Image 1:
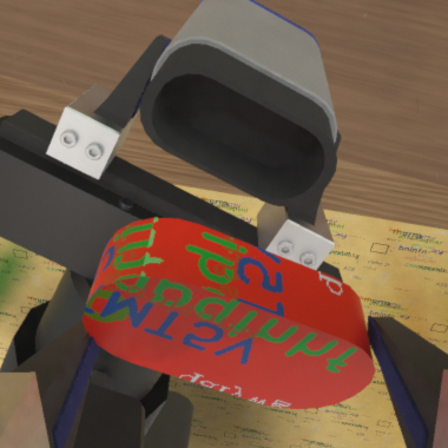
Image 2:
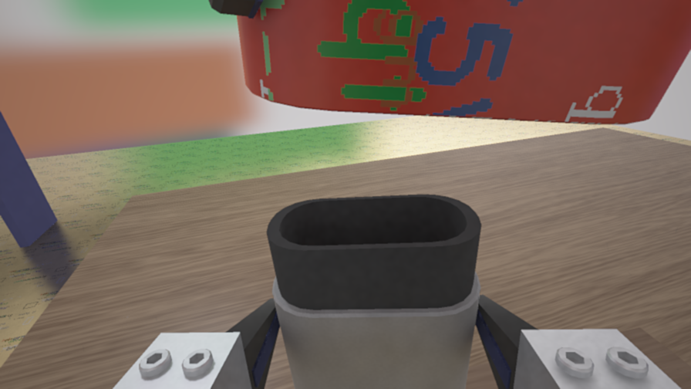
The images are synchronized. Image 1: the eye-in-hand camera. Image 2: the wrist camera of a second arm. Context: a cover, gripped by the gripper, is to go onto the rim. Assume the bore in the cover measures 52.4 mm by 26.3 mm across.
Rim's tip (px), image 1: (237, 140)
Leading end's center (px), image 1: (233, 291)
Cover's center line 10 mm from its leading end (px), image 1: (230, 334)
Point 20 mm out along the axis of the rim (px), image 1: (229, 183)
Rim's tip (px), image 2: (370, 218)
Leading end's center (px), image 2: (435, 87)
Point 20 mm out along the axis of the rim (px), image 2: (367, 138)
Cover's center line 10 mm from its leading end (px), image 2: (450, 10)
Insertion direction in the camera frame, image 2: [0.07, 0.90, 0.43]
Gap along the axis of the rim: 0.0315 m
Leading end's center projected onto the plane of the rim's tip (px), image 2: (426, 257)
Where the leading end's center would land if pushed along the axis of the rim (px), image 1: (244, 204)
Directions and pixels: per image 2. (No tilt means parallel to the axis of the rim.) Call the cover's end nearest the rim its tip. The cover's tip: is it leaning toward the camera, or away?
away
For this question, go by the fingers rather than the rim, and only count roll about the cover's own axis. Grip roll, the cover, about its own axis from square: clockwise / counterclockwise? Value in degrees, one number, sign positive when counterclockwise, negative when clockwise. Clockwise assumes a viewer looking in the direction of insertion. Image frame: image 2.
-28
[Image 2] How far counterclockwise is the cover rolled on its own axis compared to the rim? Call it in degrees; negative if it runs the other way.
1
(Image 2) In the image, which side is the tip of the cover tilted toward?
Left
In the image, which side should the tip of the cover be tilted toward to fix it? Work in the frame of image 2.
Right
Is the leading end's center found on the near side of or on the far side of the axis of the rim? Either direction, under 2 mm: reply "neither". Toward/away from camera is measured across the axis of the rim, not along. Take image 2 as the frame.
Near side
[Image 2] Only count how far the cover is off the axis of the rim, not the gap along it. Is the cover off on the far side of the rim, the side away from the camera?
No
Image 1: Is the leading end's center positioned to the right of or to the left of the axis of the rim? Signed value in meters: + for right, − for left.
0.0040
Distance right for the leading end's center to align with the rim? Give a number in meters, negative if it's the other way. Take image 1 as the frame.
-0.0040
